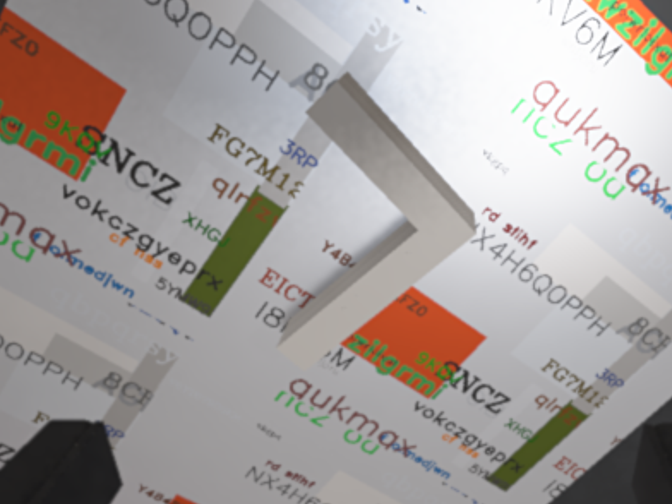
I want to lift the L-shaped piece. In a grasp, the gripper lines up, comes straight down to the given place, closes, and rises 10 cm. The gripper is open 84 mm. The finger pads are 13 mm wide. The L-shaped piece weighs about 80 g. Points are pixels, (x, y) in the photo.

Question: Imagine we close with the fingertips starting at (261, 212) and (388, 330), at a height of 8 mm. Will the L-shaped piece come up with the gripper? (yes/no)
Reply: yes
